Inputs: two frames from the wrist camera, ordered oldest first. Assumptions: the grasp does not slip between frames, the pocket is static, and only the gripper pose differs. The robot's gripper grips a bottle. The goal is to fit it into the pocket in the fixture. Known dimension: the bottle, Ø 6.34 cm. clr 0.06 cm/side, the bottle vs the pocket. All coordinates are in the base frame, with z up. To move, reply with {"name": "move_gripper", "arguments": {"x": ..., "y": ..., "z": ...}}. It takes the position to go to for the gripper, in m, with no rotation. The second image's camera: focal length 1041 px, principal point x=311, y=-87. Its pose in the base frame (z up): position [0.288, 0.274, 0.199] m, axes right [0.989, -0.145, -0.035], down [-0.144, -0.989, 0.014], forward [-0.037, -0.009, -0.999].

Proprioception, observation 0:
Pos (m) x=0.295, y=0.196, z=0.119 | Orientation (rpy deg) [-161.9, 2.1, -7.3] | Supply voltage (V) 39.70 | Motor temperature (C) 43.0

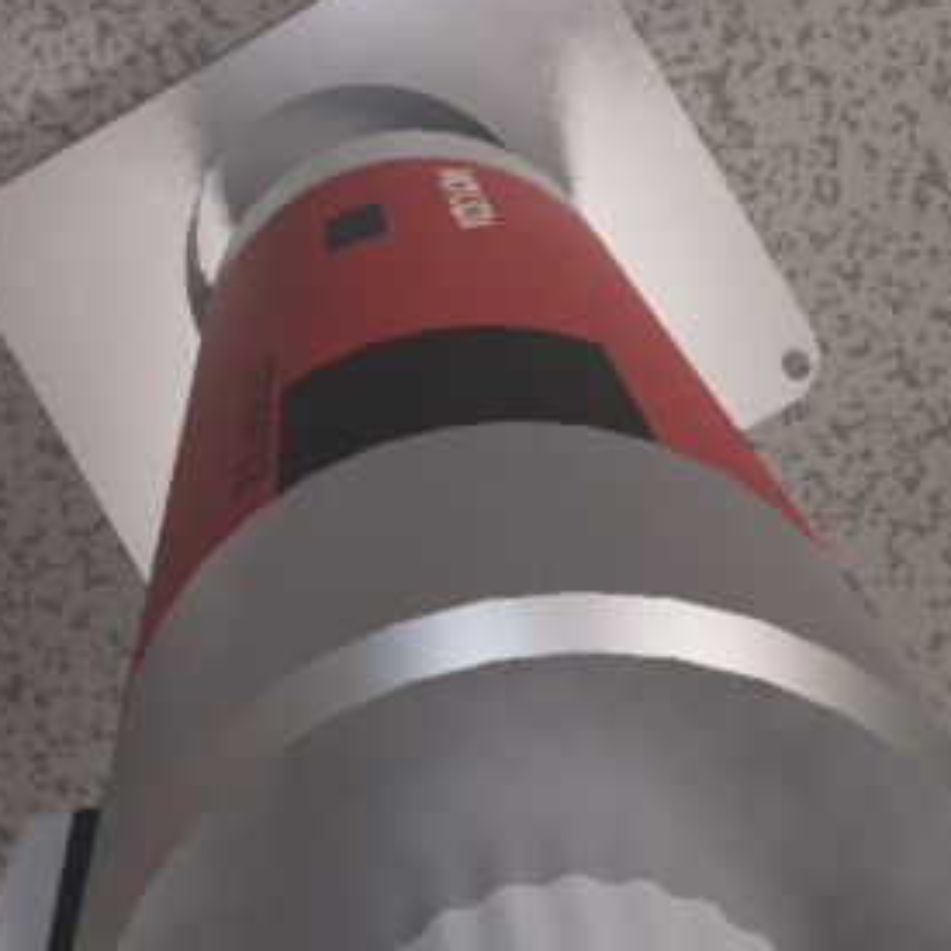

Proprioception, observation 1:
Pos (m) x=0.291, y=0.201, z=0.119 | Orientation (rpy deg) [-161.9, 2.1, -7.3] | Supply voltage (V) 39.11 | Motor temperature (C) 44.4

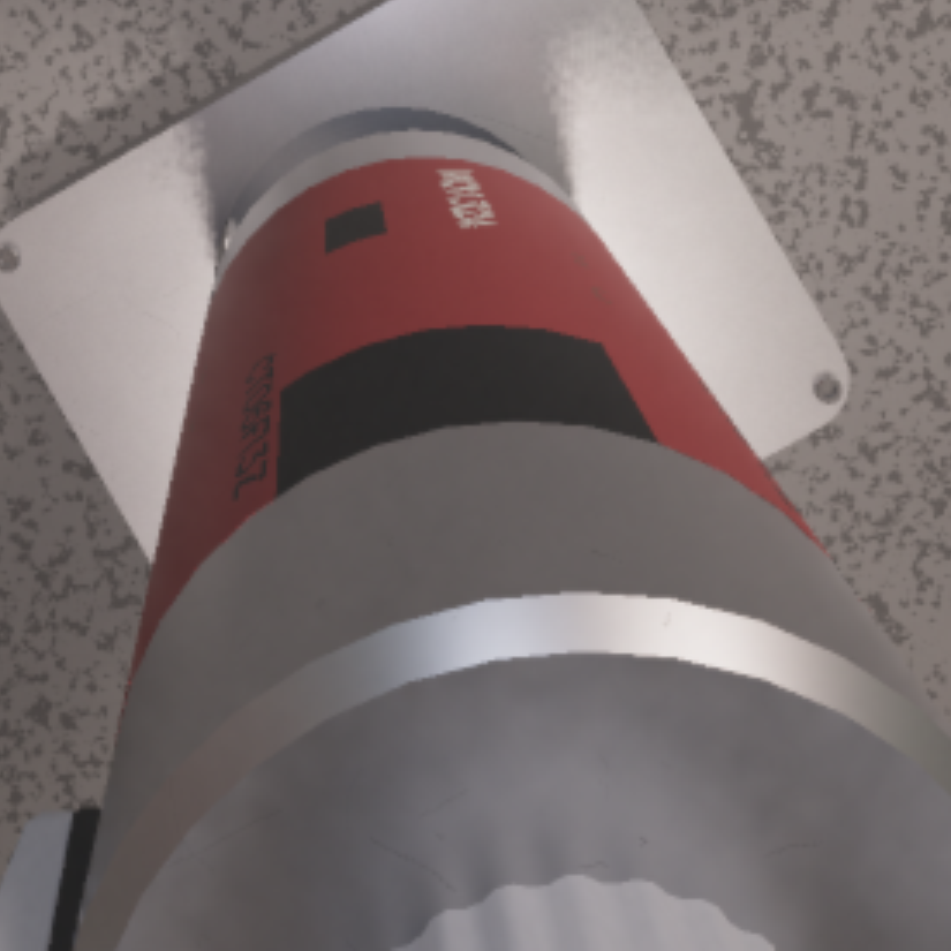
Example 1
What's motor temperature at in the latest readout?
44.4 C
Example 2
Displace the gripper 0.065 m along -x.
{"name": "move_gripper", "arguments": {"x": 0.226, "y": 0.201, "z": 0.119}}
